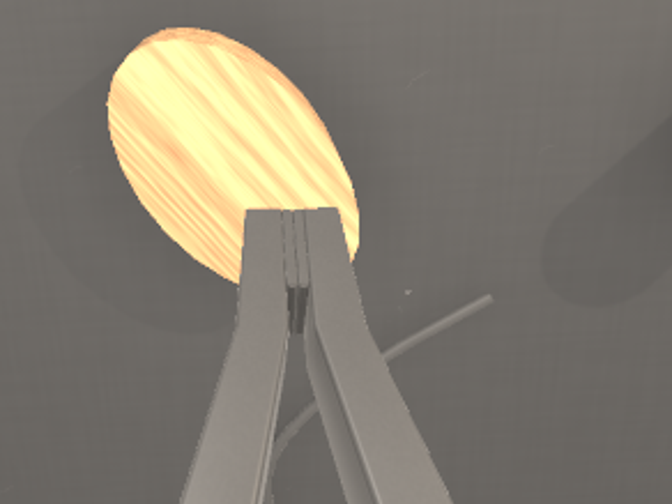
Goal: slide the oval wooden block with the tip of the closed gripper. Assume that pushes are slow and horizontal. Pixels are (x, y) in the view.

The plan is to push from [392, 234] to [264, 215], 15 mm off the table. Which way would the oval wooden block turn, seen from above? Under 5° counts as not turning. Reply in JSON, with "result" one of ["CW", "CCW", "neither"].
{"result": "CW"}
